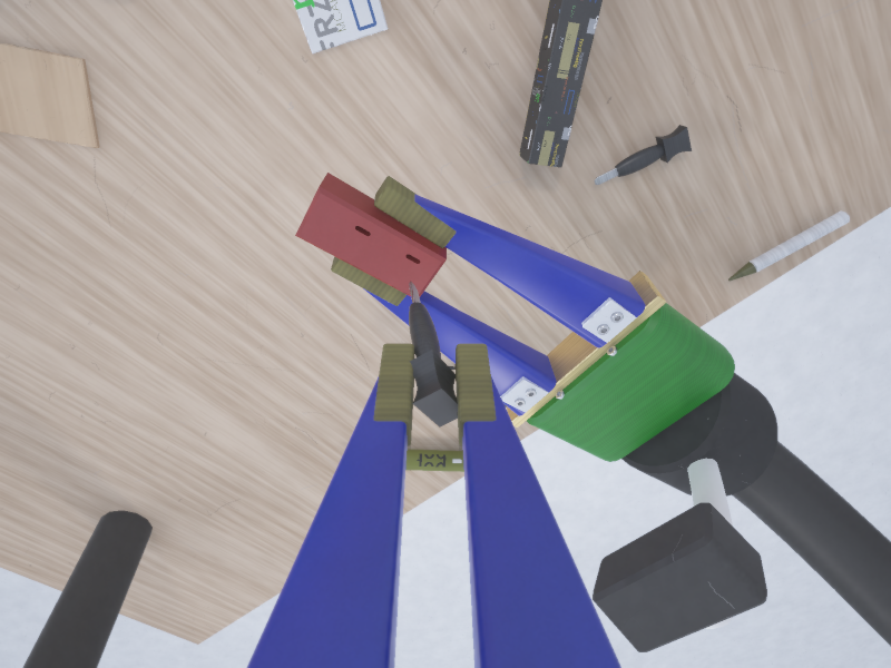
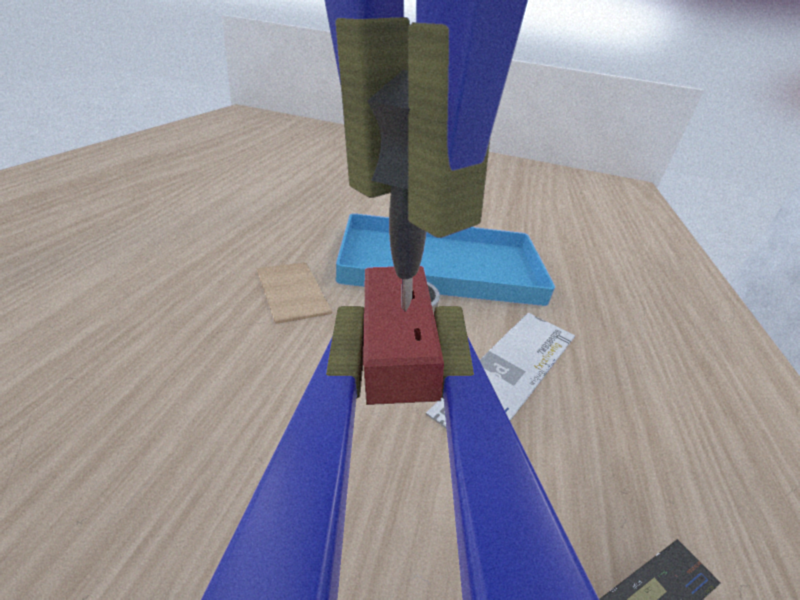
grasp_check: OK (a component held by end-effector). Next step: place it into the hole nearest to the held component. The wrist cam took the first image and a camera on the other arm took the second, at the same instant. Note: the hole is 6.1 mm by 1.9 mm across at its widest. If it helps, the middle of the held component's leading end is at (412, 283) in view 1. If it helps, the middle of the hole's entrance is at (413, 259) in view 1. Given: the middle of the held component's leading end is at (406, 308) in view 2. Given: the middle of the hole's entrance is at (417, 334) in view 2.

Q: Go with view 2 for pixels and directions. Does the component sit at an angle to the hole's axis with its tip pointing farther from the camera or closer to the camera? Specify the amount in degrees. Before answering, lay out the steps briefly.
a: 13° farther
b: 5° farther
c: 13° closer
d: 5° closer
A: Tip at (406, 308)
20 mm back along its center line: (407, 253)
If it were straight, that would be at (407, 242)
The difference has a component of 8.6 px closer to the camera
At about 1.89 px/mm, that's 8.6 / 1.89 = 4.6 mm
Its back end leans asin(4.6 / 20) = 13° that way, so its tip points farther from the camera
Answer: a

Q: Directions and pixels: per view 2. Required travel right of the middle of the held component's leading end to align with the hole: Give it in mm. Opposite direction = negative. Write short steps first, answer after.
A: Tip at (406, 308), hole at (417, 334)
Gap along the axis ≈ 11.5 mm
Pushed straight in, it lands at (406, 340)
Its miss has a component of 11.1 px left
Scale that way ≈ 3.4 px/mm
Offset = 11.1 / 3.4 = 3.3 mm
Answer: 3.3

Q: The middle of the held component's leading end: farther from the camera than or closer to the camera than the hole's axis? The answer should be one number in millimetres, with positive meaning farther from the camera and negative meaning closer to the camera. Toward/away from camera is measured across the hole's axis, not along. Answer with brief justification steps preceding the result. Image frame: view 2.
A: View 2: tip at (406, 308), hole at (417, 334)
View 1: tip at (412, 283), hole at (413, 259)
Let g be the gap along the axis, d the offset away from view 2's camera, and s the offset to the right in view 2
s ≈ -3.3 mm
In view 2 it looks 7.1 mm out along the axis: 0.78 g + 0.63 d + 0.01 s = 7.1
In view 1 it looks 0.7 mm across the axis (right is positive): -0.87 d + 0.5 s = 0.7
Solving: g = 11.3 mm, d = -2.7 mm
Answer: -2.7

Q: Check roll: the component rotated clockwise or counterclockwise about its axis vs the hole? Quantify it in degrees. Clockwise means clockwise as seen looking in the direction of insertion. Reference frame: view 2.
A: 27° clockwise

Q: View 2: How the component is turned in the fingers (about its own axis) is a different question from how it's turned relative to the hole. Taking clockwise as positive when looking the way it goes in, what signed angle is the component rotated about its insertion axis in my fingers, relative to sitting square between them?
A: -30°
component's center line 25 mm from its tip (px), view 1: (422, 329)
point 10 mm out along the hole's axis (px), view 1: (411, 271)
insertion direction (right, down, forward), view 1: [0.00, -0.60, 0.80]
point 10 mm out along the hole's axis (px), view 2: (418, 306)
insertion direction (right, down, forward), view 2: [0.00, 0.82, 0.57]
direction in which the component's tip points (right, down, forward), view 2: [0.00, 0.67, 0.74]
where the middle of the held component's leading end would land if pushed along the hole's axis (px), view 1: (413, 268)
